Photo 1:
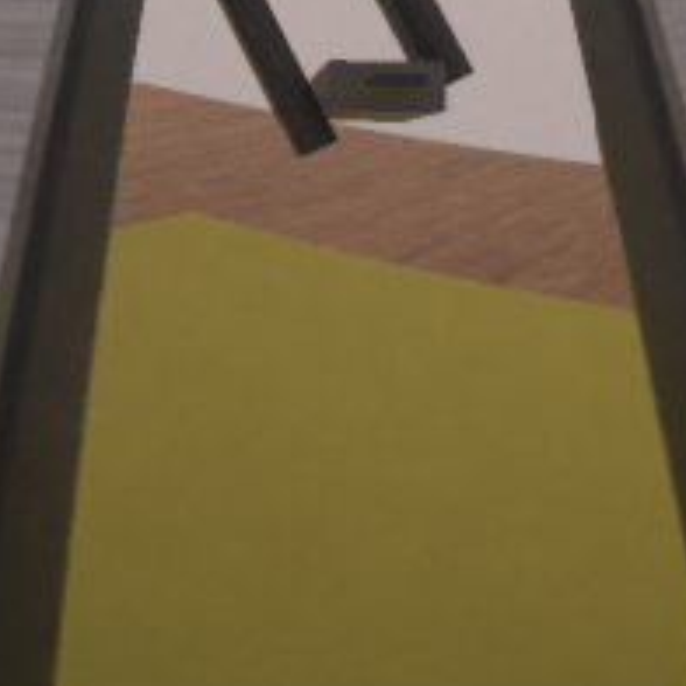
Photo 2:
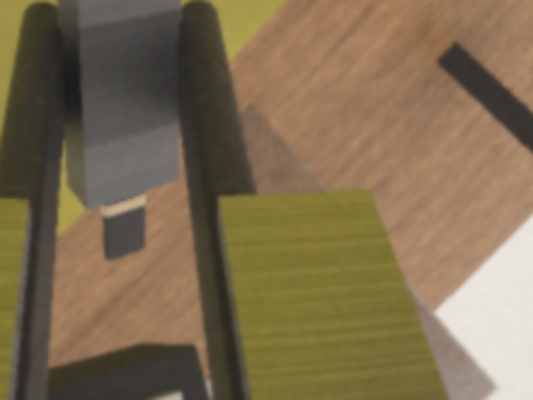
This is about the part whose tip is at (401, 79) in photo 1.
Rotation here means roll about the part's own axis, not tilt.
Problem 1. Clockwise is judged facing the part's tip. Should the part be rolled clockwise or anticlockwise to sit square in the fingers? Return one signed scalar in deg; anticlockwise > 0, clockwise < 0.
27.4
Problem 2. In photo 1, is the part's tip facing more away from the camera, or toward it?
Toward
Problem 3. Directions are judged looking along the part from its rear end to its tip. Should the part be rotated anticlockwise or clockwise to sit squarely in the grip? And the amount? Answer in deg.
Clockwise, 27.4°
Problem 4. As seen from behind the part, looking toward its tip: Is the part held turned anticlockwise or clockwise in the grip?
Anticlockwise
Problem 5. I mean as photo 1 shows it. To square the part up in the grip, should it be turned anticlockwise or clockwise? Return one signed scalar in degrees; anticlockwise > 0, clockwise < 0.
27.4
